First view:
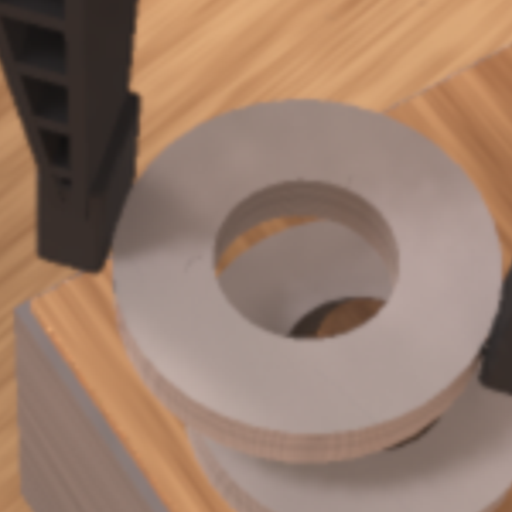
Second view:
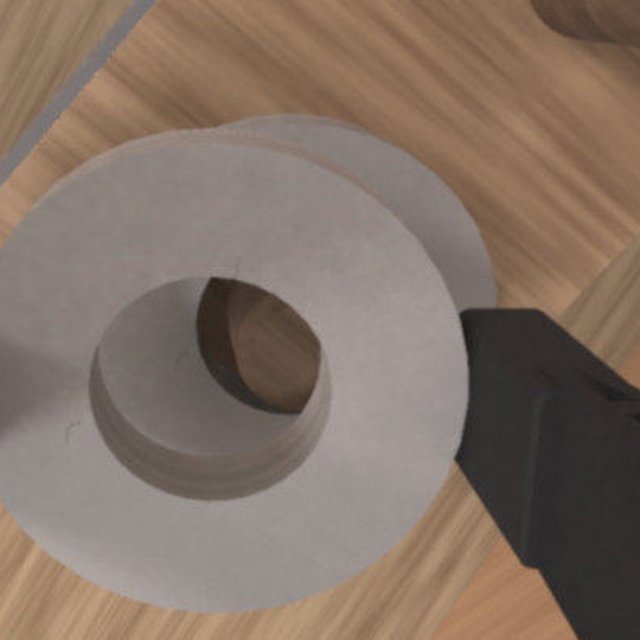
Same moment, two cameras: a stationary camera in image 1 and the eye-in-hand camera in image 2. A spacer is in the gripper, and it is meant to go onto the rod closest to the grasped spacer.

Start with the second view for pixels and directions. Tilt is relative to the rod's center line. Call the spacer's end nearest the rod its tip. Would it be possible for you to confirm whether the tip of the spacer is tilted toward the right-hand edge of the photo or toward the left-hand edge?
It is tilted toward the right-hand edge.

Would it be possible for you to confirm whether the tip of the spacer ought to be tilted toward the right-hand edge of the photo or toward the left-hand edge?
It ought to be tilted toward the left-hand edge.

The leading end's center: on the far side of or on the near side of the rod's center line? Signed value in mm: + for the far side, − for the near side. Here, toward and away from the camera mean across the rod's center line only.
-5.8
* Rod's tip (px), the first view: [376, 342]
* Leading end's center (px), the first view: [302, 292]
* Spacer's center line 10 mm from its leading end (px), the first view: [306, 258]
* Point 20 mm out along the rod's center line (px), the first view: [398, 278]
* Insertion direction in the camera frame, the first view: [-0.04, 0.44, 0.90]
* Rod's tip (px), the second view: [305, 354]
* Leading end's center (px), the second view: [209, 355]
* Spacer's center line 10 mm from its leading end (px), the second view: [209, 391]
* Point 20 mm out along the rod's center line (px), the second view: [337, 429]
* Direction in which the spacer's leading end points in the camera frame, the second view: [0.07, -0.22, 0.97]
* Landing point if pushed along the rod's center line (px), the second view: [206, 339]
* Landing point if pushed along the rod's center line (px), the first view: [298, 308]
